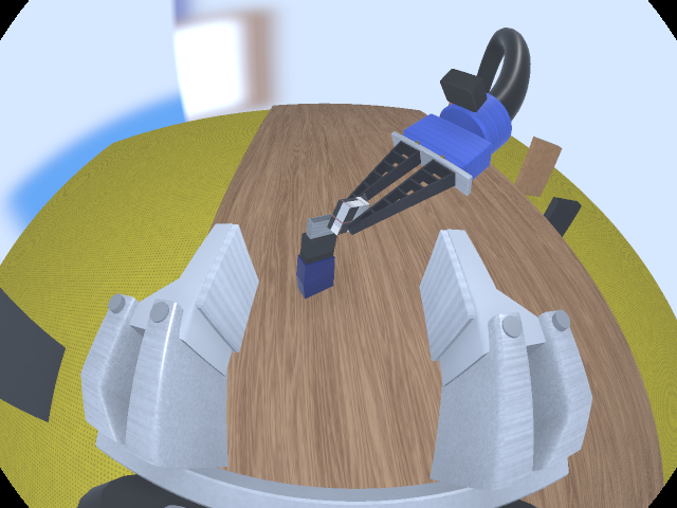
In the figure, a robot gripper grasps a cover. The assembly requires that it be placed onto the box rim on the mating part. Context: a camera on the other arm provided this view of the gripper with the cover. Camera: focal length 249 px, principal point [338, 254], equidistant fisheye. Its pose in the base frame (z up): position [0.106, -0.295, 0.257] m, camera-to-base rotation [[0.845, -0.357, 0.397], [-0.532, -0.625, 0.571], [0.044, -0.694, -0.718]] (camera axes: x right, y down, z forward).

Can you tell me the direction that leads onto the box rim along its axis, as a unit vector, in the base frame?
[-0.15, 0.00, -0.99]
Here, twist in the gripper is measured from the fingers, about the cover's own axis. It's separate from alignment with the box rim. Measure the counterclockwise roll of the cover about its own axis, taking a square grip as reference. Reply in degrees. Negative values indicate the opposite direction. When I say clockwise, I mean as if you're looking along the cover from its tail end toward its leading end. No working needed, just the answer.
+15
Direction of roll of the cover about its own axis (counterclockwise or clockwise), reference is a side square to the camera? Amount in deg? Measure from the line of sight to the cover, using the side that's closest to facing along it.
clockwise, 28°
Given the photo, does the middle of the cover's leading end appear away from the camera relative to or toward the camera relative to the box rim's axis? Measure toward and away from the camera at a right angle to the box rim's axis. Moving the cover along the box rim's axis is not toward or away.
toward
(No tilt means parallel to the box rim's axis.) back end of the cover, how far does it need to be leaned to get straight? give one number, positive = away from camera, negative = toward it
-5°
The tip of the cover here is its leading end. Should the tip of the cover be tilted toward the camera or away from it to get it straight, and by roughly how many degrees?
Away from the camera, 5°
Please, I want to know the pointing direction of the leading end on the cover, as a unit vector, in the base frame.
[-0.35, 0.06, -0.93]
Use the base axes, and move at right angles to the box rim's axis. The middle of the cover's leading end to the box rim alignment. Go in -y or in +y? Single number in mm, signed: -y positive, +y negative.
-26.9
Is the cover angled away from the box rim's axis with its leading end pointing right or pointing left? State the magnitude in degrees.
left, 12°
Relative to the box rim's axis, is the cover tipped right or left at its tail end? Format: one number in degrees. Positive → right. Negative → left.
+12
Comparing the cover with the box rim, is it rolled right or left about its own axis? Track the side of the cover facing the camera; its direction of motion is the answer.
right
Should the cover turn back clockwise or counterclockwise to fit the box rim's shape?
clockwise
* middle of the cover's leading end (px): [342, 228]
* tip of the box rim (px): [322, 218]
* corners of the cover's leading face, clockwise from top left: [326, 227], [347, 221], [357, 229], [336, 235]
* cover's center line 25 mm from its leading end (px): [353, 205]
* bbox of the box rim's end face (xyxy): [307, 213, 336, 223]
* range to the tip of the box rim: 24.6 cm
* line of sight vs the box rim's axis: 57°
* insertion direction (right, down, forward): [-0.17, 0.74, 0.65]
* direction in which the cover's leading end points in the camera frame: [-0.37, 0.74, 0.57]
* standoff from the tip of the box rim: 5.6 mm
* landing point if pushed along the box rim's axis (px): [341, 233]
